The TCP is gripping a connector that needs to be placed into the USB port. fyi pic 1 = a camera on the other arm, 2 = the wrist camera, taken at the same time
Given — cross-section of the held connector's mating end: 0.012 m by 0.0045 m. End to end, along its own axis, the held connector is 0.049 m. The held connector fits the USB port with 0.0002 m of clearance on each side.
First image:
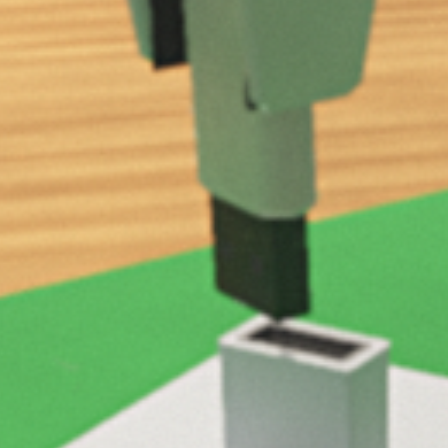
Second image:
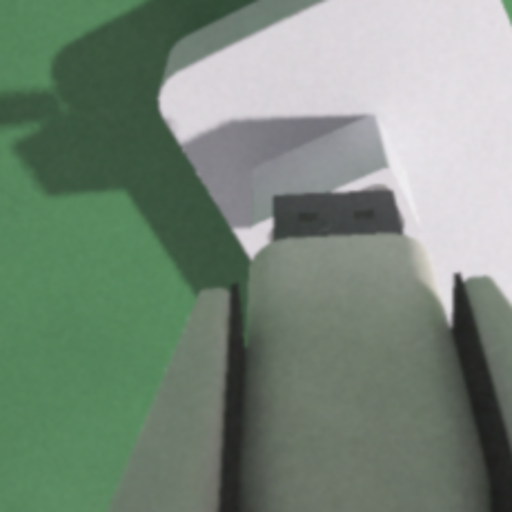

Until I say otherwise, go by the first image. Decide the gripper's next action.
Turn the connector 23.2° counterclockwise, as seen from its rear end. Move the connector 4.3 mm right and 3.4 mm to the far side. Then push it straight in.
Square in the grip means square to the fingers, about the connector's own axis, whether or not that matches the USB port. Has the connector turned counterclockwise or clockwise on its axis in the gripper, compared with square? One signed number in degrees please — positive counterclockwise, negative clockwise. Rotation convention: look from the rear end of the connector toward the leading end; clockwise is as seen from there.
0.0
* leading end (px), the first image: (262, 303)
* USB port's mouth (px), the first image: (304, 342)
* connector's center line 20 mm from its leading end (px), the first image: (252, 120)
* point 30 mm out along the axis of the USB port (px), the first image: (298, 69)
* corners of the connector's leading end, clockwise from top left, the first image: (213, 292), (248, 281), (313, 314), (277, 325)
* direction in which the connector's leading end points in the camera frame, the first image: [0.01, 0.89, 0.46]
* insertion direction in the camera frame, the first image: [-0.01, 0.90, 0.44]
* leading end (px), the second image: (334, 211)
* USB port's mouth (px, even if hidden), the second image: (336, 230)
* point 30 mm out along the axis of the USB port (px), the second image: (356, 403)
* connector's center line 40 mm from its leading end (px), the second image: (361, 471)
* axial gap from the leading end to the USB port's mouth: 5.9 mm
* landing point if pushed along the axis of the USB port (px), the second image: (331, 185)
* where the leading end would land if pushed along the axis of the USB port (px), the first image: (264, 354)
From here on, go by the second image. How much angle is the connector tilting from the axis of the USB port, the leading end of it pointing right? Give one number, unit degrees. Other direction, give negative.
0.2
